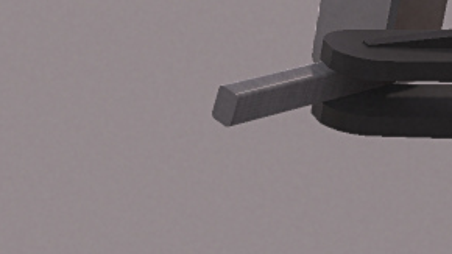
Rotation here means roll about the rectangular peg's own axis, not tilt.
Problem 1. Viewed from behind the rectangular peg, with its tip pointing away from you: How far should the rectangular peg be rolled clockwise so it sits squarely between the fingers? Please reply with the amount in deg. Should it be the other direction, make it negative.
9.5

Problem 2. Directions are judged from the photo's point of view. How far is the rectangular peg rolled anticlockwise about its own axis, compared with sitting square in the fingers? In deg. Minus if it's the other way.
-9.5

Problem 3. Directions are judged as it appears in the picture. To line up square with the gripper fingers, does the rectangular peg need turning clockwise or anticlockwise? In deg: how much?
anticlockwise, 9.5°

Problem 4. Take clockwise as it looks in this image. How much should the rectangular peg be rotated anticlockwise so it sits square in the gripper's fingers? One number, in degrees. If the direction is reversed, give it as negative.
9.5
